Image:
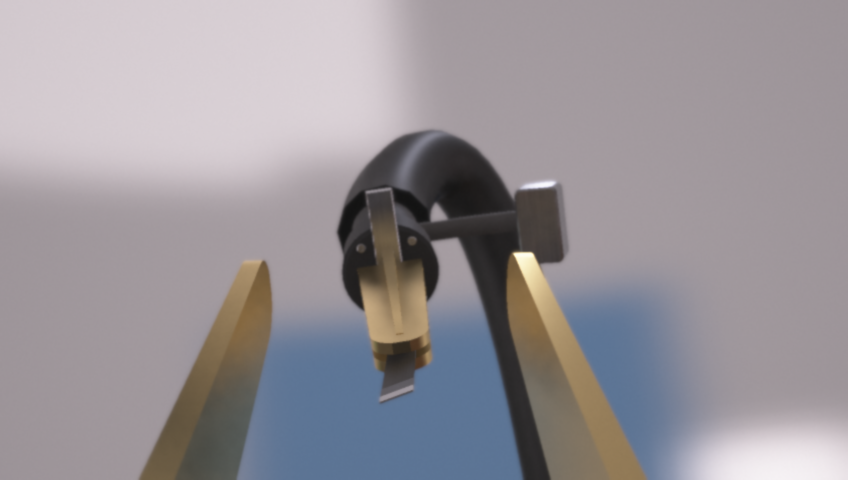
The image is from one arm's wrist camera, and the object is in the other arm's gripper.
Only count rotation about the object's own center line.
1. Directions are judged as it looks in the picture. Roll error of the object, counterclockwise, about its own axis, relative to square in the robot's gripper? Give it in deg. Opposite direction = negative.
14
